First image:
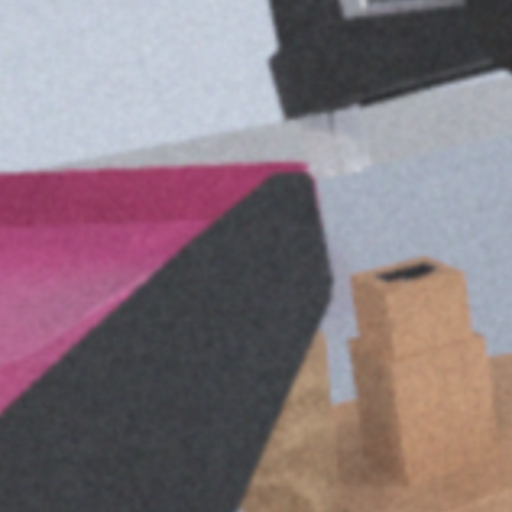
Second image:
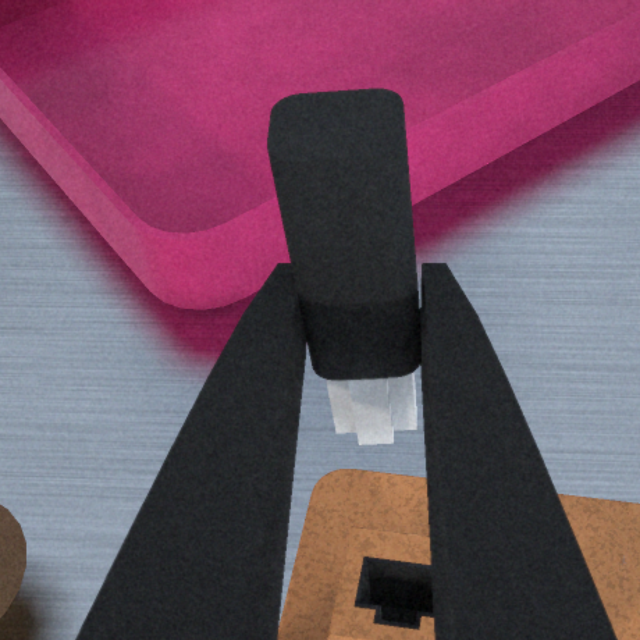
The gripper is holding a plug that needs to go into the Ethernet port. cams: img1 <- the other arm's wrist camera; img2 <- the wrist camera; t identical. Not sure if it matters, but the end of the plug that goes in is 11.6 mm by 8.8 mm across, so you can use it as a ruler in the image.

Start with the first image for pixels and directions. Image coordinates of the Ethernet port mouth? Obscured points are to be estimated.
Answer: (406, 272)
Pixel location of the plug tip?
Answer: (341, 170)
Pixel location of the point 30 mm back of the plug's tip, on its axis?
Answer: (315, 41)
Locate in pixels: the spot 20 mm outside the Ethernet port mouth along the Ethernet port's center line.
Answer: (394, 188)
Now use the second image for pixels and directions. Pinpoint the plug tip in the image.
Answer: (376, 414)
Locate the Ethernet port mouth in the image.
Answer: (402, 587)
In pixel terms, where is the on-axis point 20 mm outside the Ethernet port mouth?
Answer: (400, 519)
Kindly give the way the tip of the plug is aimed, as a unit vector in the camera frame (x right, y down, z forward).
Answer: [0.08, 0.66, 0.75]
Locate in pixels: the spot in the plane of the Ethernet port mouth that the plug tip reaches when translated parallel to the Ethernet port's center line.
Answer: (382, 497)
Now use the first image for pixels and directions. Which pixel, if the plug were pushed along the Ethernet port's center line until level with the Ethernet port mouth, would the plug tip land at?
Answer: (355, 265)
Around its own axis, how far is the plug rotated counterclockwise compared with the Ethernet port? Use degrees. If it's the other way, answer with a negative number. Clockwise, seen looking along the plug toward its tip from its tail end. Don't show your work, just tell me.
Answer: 9
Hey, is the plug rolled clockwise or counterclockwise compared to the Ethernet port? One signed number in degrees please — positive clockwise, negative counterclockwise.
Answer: -9
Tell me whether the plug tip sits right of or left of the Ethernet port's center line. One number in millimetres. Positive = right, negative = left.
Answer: -11.2
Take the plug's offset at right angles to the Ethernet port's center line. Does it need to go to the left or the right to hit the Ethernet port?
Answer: right
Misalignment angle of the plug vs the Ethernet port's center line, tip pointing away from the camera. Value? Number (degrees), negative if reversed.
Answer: 1
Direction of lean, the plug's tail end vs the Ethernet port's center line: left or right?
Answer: Left
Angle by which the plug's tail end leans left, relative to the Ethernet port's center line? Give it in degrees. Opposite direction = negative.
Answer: 3
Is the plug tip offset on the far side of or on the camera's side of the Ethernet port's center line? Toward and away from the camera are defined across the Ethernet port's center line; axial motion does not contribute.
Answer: Far side
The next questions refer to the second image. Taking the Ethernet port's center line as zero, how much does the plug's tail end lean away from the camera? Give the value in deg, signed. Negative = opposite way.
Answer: 1
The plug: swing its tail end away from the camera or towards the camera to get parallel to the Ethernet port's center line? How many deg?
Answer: Towards, 1°
